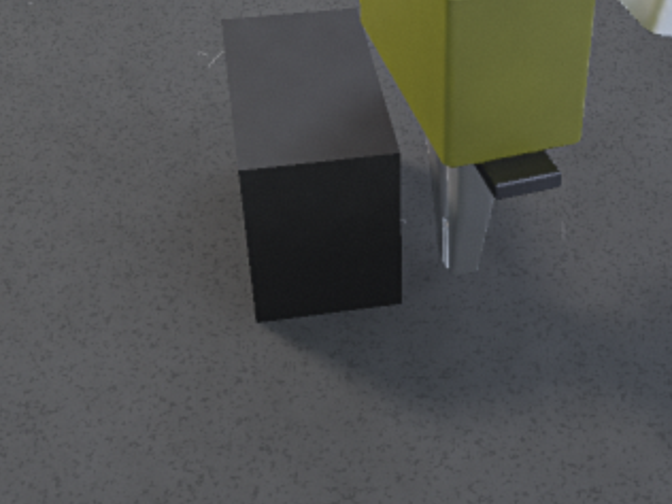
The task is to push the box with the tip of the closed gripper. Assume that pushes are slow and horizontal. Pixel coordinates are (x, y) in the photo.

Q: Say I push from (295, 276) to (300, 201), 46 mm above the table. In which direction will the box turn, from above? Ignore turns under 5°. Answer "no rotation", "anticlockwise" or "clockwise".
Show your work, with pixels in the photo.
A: In the photo, it goes mostly up.
The center of mass is at (309, 157). Projected to the push's height, it's at (307, 135).
The push's line passes through the center of mass.
Pushing up, through the center of mass, slides it with almost no turn.
Answer: no rotation
